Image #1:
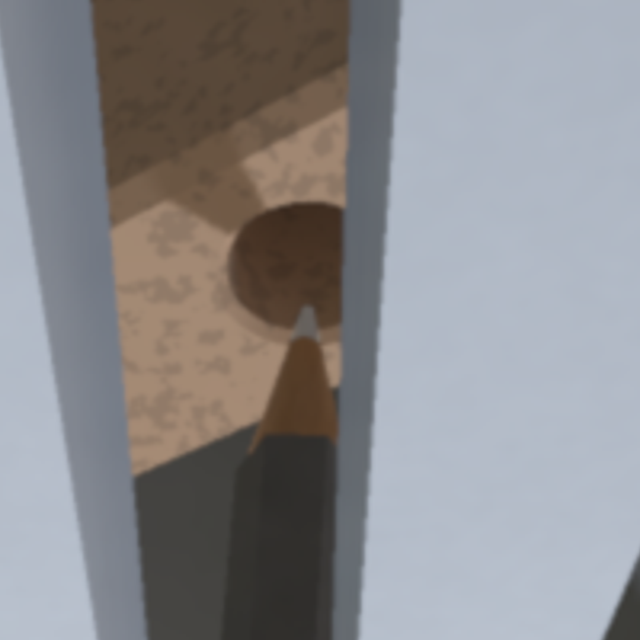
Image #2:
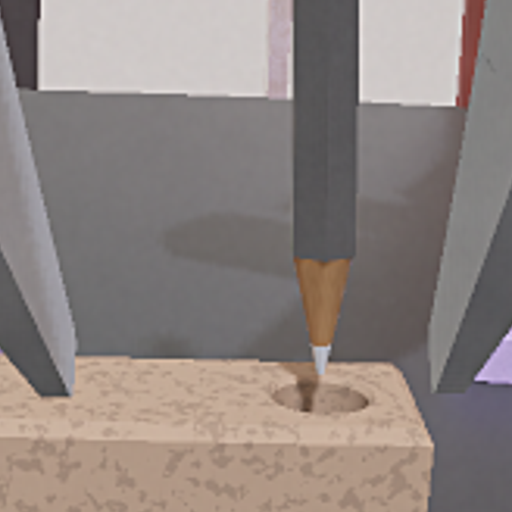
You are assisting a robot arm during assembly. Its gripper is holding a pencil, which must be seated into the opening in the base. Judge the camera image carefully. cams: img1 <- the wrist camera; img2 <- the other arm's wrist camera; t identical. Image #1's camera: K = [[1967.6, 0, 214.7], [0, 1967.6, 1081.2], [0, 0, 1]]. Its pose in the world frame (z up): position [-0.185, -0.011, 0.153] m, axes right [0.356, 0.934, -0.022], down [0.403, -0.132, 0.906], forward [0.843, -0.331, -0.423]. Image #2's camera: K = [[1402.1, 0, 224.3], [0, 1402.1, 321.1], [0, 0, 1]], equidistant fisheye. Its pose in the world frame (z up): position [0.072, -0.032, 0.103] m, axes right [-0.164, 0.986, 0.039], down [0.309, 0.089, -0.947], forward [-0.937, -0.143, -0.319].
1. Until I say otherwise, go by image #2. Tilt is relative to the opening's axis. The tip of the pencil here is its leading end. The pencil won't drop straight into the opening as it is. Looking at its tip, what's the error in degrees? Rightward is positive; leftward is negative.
+3°
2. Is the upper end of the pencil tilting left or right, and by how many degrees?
Left, 3 degrees
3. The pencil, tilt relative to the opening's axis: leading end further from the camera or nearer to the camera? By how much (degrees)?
Nearer, 1°
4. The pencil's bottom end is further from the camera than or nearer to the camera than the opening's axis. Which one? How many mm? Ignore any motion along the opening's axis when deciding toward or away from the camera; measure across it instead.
Nearer, 0.5 mm
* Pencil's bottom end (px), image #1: (307, 310)
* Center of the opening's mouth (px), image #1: (307, 276)
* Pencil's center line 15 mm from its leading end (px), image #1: (296, 472)
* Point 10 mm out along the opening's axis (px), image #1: (306, 381)
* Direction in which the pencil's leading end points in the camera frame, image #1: [0.07, -0.90, 0.42]
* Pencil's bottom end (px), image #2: (320, 373)
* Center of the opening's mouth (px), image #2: (320, 393)
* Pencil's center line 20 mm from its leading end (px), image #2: (323, 211)
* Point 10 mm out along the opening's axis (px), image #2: (325, 315)
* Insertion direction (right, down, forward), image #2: [-0.04, 0.95, 0.32]
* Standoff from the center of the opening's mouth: 2.8 mm
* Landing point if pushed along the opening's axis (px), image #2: (319, 394)
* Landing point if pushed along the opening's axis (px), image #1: (307, 282)
